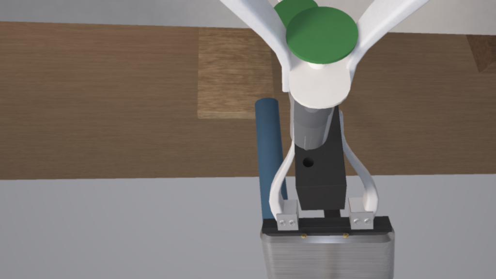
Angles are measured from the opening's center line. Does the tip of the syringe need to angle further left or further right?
Further right
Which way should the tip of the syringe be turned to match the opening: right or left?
Right
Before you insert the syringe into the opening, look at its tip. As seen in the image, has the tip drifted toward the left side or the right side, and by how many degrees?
The left side, 6 degrees
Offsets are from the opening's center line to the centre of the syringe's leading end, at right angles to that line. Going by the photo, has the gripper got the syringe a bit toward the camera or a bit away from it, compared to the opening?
A bit away from the camera, 2.0 mm.
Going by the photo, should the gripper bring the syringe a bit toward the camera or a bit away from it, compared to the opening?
A bit toward the camera, 2.0 mm.
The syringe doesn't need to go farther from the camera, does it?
No, it doesn't.
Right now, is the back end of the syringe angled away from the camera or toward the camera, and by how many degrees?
Toward the camera, 4 degrees
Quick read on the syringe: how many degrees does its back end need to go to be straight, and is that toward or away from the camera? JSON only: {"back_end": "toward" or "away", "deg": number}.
{"back_end": "away", "deg": 4}
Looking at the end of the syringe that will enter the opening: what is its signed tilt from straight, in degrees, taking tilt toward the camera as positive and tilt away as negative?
-4°
